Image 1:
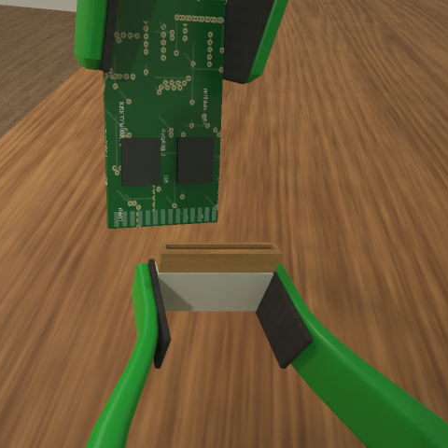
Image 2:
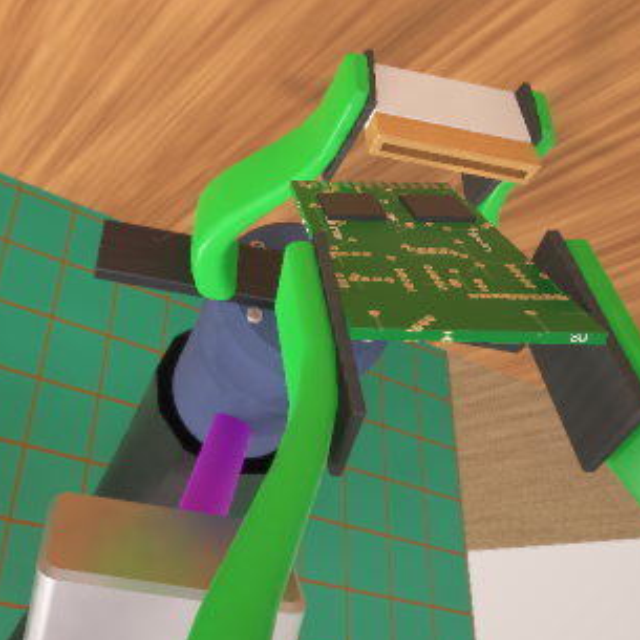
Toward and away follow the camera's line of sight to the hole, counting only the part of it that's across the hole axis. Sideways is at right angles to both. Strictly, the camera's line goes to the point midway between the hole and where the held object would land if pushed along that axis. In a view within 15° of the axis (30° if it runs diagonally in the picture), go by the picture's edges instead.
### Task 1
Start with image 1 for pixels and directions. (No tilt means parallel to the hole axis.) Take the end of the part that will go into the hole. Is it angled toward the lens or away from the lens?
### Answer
Toward the lens
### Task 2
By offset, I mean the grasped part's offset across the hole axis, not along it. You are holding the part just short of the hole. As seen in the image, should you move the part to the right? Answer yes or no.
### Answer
Yes
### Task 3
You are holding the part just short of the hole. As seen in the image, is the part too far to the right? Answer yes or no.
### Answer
No
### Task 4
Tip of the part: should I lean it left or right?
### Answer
Left.
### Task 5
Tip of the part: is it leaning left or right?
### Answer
Right.
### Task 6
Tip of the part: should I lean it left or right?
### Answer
Left.
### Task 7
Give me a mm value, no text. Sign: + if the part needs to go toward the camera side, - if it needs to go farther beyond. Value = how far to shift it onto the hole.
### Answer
-9.0
